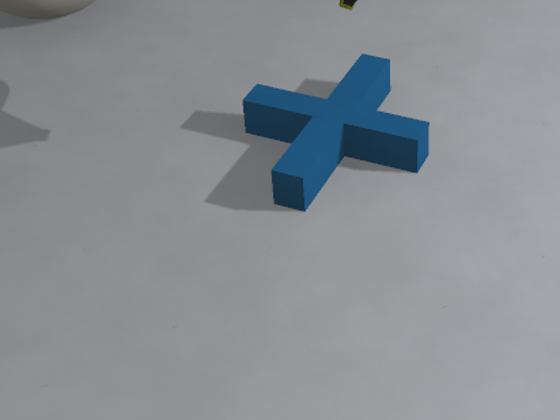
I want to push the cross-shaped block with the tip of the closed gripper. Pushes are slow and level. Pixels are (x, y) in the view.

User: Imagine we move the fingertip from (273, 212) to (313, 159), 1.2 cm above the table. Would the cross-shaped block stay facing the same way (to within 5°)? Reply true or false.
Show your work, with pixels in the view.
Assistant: In the view, it goes mostly up.
The center of mass is at (335, 127).
The push's line passes through the center of mass.
Pushing up, through the center of mass, slides it with almost no turn.
Answer: true
